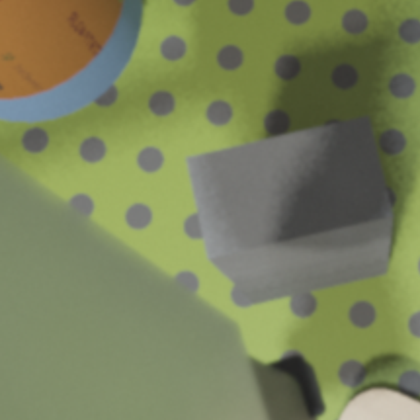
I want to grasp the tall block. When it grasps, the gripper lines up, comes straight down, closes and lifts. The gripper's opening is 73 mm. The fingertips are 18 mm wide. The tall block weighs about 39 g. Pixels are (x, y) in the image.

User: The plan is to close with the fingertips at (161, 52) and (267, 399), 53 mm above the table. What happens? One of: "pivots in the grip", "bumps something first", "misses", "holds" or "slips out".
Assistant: holds
